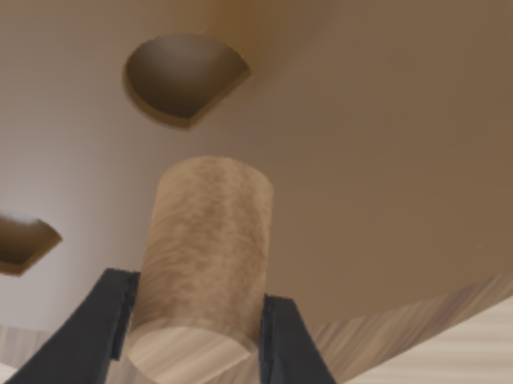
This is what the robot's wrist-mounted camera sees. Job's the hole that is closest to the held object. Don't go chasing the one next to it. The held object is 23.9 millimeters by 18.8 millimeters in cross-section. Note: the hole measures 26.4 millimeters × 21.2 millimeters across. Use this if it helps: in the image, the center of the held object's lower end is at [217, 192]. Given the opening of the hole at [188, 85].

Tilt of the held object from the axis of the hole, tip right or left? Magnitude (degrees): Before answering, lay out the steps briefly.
Tip at [217, 192]
30 mm back along its center line: [199, 318]
If it were straight, that would be at [206, 318]
The difference has a component of 6.9 px left
At about 5.55 px/mm, that's 6.9 / 5.55 = 1.2 mm
Its rear end leans asin(1.2 / 30) = 2° that way, so its tip points right
Answer: right, 2 degrees
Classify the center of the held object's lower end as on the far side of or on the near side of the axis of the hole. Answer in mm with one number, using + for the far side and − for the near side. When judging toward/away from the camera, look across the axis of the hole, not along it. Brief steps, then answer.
Tip at [217, 192], hole at [188, 85]
Gap along the axis ≈ 16.1 mm
Pushed straight in, it lands at [222, 135]
Its miss has a component of 46.1 px to the far side
Scale that way ≈ 3.42 px/mm
Offset = 46.1 / 3.42 = 13.5 mm
Answer: 13.5
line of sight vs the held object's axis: 50 degrees
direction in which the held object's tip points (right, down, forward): [0.10, -0.72, 0.69]
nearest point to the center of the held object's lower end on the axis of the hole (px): [180, 142]
